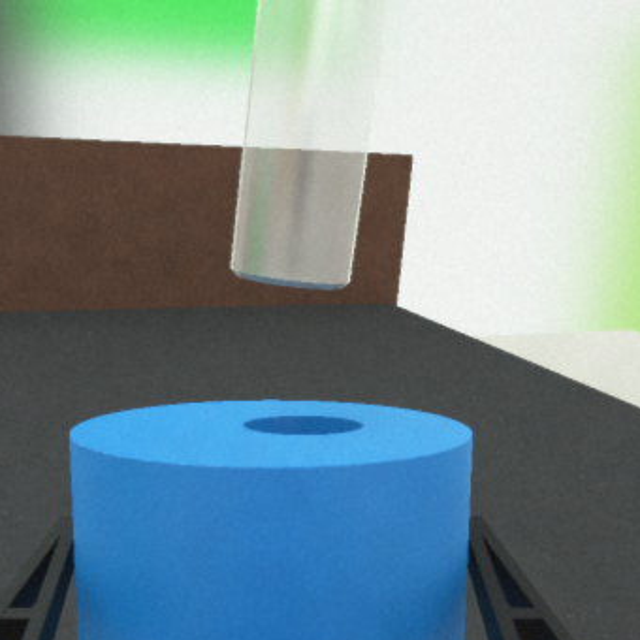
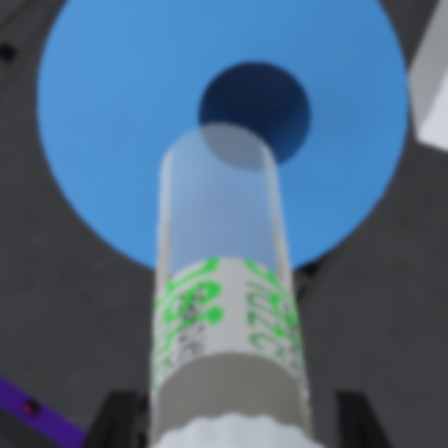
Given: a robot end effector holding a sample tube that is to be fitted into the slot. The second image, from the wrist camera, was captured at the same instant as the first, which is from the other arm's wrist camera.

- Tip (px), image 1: (289, 280)
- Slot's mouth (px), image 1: (302, 424)
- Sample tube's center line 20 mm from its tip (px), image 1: (305, 147)
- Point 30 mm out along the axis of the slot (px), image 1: (304, 243)
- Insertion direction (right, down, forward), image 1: [0.00, 0.98, 0.19]
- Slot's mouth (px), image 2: (254, 116)
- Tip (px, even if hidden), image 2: (218, 175)
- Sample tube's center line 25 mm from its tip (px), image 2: (222, 246)
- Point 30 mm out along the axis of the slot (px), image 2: (256, 161)
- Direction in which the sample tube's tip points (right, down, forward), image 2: [-0.03, -0.48, 0.87]
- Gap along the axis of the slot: 24 mm
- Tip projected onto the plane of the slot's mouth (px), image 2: (220, 138)
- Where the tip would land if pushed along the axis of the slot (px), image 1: (288, 431)

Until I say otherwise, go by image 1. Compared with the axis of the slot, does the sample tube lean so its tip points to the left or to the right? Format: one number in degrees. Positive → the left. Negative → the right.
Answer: 7

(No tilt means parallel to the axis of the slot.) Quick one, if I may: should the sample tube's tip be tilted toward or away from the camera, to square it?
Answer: Toward

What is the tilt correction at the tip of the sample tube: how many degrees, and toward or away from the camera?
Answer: 6° toward the camera

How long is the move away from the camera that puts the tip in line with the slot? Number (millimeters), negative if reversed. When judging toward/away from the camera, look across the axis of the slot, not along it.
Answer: 7

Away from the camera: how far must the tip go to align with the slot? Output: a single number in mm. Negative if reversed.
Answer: 7
